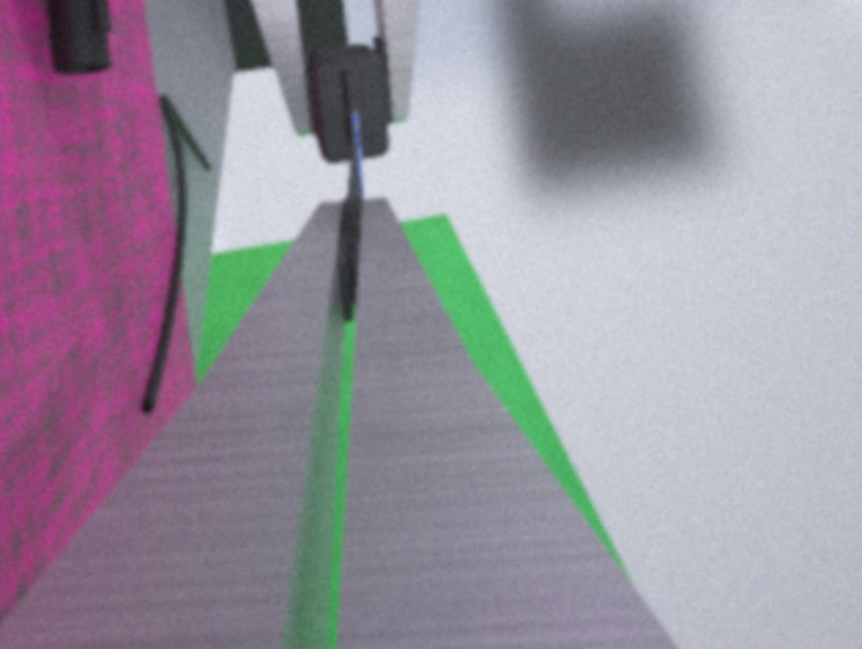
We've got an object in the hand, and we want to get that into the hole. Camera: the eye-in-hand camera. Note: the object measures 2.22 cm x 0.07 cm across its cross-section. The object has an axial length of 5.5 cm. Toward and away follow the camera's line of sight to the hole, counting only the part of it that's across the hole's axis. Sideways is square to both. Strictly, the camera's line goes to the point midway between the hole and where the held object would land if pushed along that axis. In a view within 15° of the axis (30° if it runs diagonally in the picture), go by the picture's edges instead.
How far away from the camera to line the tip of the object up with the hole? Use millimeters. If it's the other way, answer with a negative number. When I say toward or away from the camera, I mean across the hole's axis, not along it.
-5

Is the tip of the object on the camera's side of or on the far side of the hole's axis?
far side
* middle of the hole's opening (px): (346, 108)
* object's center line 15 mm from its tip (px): (357, 173)
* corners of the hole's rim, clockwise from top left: (339, 70), (344, 70), (352, 145), (347, 146)

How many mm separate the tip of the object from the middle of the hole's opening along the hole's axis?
Hard to tell at this size: about 7 to 28 mm. A closer look would settle it.
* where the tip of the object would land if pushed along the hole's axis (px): (347, 126)
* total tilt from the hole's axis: 10.4 degrees
